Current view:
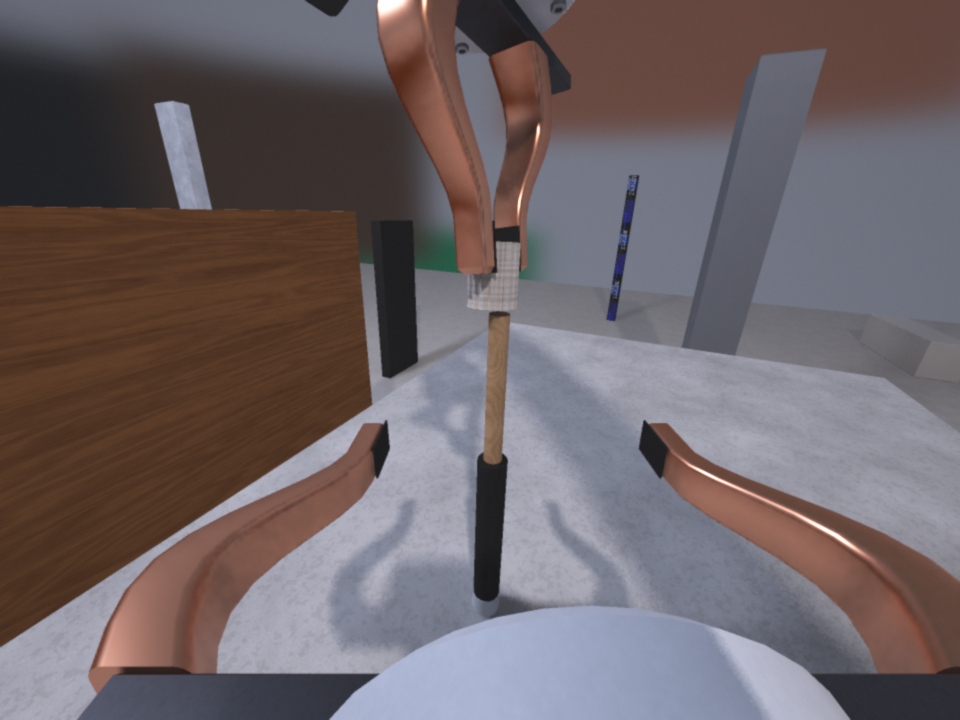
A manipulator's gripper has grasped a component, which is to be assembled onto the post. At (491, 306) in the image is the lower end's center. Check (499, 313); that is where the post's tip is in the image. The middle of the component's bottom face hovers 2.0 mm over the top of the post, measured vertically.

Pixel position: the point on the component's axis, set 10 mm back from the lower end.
(492, 278)
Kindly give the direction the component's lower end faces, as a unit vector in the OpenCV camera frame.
[-0.03, 0.96, 0.27]
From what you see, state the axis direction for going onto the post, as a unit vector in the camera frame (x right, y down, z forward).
[-0.03, 0.93, 0.37]
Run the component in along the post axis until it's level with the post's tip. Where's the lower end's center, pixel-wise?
(491, 312)
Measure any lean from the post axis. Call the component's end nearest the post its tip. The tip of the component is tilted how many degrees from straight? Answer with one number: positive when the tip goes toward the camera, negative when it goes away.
+6°
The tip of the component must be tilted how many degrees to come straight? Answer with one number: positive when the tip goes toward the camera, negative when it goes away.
-6°
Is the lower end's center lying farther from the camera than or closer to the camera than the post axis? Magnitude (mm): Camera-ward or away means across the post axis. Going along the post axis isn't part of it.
farther, 1.5 mm
